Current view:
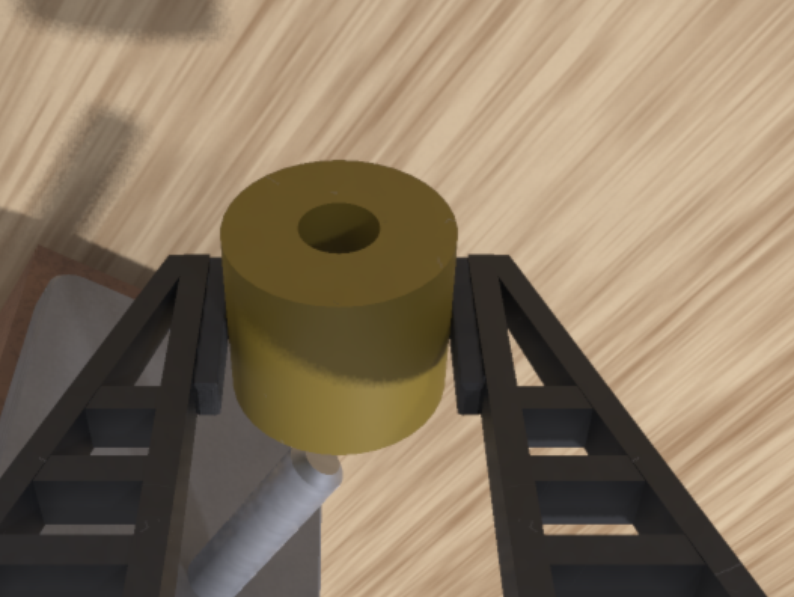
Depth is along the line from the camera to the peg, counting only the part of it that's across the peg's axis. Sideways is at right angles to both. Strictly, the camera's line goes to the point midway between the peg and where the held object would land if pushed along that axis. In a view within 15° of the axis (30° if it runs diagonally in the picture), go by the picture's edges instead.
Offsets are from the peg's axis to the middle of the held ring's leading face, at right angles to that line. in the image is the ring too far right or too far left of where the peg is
too far left
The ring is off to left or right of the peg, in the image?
Left
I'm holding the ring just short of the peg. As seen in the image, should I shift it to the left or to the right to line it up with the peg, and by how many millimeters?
To the right, 4.7 mm
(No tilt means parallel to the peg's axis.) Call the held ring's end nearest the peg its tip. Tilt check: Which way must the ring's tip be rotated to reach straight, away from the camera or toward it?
The tip must be rotated 17° toward the camera.
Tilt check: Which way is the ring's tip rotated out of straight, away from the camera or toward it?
The tip is rotated 17° away from the camera.
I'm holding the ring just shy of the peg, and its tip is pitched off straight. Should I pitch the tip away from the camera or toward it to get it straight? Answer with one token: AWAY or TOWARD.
TOWARD
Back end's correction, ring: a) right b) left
a
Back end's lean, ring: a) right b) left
b
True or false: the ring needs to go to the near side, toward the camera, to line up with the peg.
False
